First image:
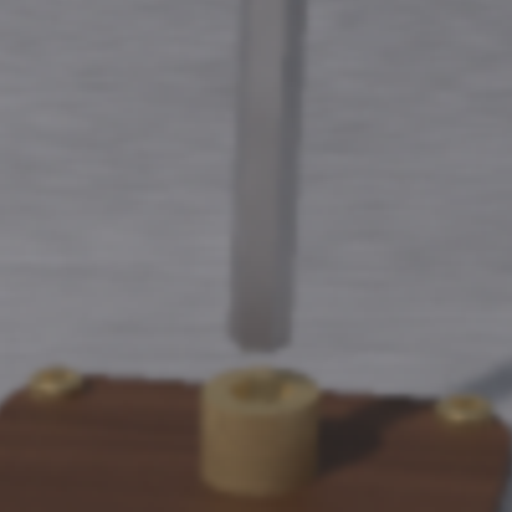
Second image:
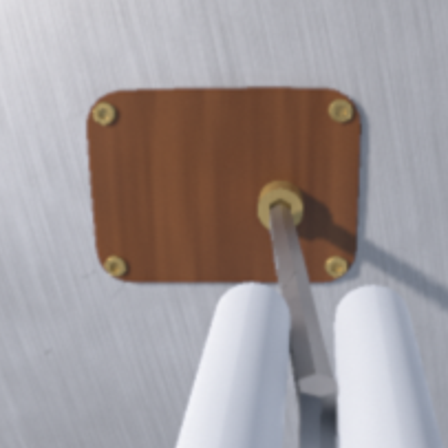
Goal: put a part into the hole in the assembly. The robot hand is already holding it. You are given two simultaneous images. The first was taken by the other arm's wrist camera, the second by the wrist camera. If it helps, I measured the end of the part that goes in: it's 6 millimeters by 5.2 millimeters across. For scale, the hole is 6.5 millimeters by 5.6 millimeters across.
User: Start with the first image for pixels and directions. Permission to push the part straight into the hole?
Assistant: No. Swing the part's back end 4° towards the camera, pivoting on its tip. Then push it straight in.
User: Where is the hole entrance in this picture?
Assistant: [260, 390]
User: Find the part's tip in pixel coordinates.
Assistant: [259, 343]
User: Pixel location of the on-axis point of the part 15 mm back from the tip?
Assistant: [266, 182]
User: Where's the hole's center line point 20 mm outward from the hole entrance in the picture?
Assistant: [265, 182]
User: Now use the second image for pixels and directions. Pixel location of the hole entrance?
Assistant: [280, 210]
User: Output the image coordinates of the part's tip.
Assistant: [279, 215]
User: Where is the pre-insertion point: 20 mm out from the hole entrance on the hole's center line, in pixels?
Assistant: [279, 237]
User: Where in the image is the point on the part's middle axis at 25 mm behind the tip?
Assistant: [287, 251]
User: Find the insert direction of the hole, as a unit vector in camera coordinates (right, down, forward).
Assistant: [-0.01, -0.41, 0.91]
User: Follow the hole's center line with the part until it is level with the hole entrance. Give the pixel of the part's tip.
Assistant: [280, 209]
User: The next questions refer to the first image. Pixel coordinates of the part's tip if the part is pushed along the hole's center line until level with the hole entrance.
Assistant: [258, 390]
